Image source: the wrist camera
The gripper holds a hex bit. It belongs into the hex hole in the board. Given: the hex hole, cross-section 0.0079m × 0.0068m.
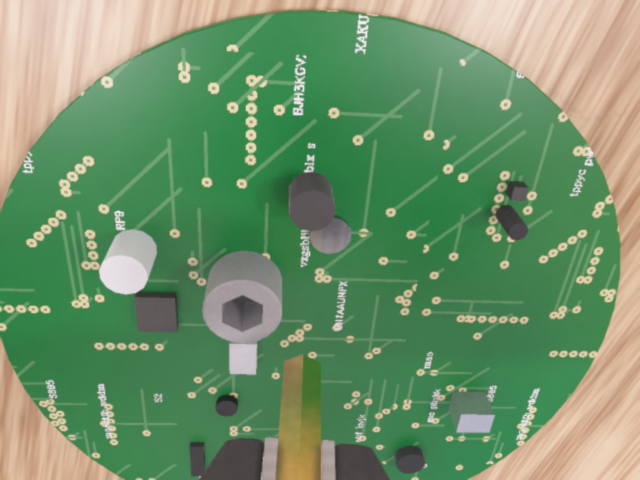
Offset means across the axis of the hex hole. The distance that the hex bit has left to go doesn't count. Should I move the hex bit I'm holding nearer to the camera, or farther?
I should move it nearer.

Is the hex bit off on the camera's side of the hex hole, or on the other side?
the other side

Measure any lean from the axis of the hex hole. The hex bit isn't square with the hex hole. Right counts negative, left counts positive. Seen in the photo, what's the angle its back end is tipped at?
3.4°

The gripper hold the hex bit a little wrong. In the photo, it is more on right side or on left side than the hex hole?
Right side
